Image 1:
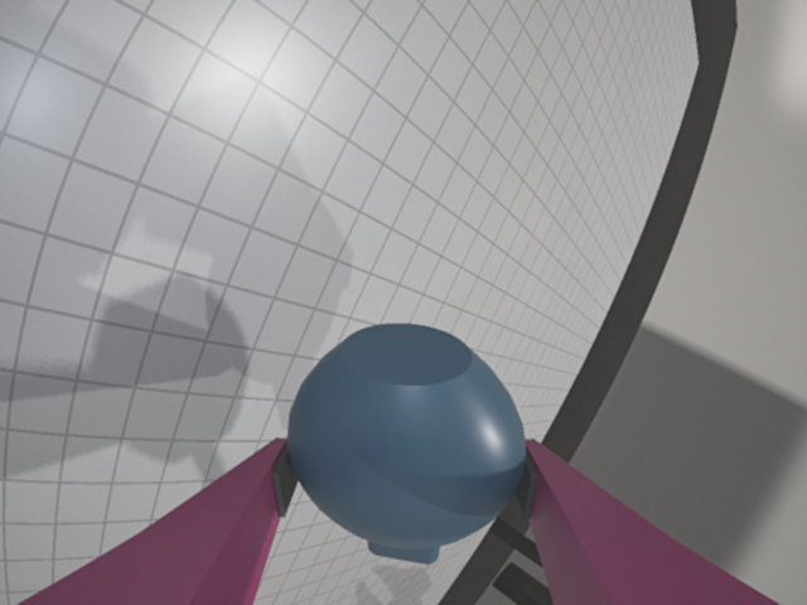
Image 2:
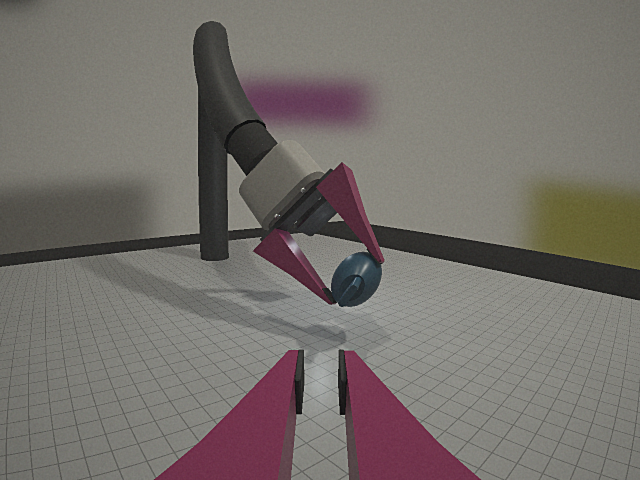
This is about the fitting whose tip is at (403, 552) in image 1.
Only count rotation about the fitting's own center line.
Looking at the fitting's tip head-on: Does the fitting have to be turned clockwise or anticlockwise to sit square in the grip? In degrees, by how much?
clockwise, 11°
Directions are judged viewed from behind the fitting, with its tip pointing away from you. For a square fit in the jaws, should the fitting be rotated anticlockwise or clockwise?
anticlockwise
